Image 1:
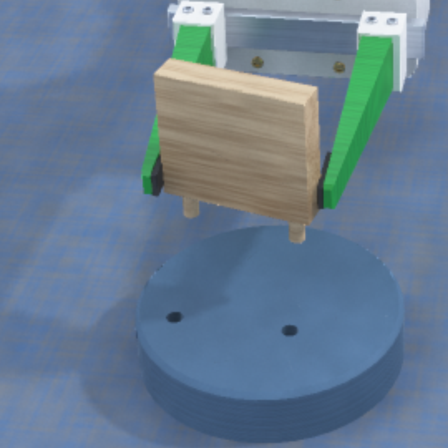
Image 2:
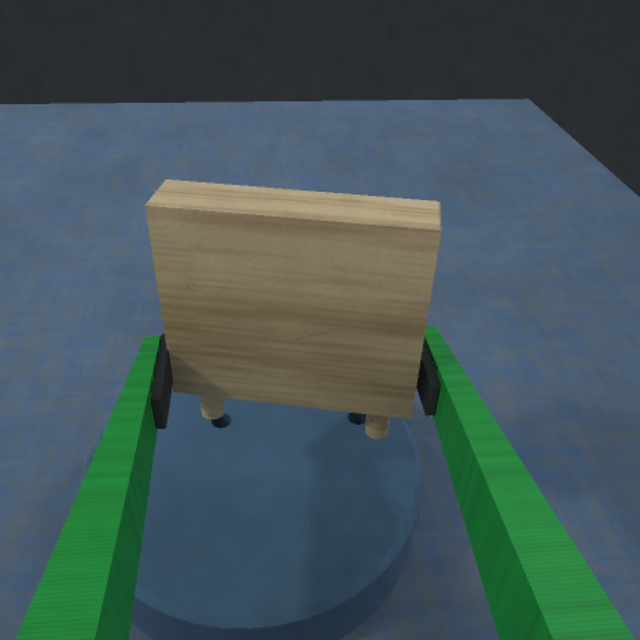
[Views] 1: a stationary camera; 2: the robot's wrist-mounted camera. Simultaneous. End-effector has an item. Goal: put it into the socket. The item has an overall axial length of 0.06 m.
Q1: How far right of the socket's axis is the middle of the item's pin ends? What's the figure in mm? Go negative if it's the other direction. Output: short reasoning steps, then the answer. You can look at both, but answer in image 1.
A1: Lower end at x=243, y=226, socket at x=231, y=323
Gap along the axis ≈ 23.6 mm
Pushed straight in, it lands at x=246, y=281
Its miss has a component of 17.4 px right
Scale that way ≈ 2.88 px/mm
Offset = 17.4 / 2.88 = 6.0 mm
Answer: 6.0

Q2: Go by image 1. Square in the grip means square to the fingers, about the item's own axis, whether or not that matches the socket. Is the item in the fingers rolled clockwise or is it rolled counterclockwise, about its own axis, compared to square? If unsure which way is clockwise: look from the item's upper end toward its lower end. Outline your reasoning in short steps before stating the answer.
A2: Across its lower end, its midline runs from x=184, y=212 to x=304, y=241
Square in the fingers, that would run from x=179, y=221 to x=308, y=232
So it's rolled about 13° clockwise
Answer: Clockwise

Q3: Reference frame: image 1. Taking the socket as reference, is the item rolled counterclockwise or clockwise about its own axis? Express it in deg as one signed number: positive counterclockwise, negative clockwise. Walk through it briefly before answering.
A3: Across its lower end, its midline runs from x=184, y=212 to x=304, y=241
Matched to the socket, that would run from x=180, y=220 to x=308, y=233
So it's rolled about 11° clockwise
Answer: -11

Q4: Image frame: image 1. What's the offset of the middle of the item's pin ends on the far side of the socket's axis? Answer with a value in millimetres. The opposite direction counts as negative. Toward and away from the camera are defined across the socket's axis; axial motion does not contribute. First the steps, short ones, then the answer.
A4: Image 1: lower end at x=243, y=226, socket at x=231, y=323
Image 2: lower end at x=293, y=422, socket at x=289, y=418
Let g be the gap along the axis, d the offset away from image 1's camera, and s the offset to the right in image 1
s ≈ 6.1 mm
In image 1 it looks 32.4 mm out along the axis: 0.78 g + 0.63 d = 32.4
In image 2 it looks -0.9 mm out along the axis: 0.68 g - 0.7 d - 0.22 s = -0.9
Solving: g = 23.6 mm, d = 22.3 mm
Answer: 22.3
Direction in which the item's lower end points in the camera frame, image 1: [0.03, 0.89, 0.45]
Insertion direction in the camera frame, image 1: [0.03, 0.90, 0.43]
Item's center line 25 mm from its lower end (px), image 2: x=294, y=343
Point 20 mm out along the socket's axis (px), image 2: x=289, y=369
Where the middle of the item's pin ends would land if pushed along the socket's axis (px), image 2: x=293, y=482
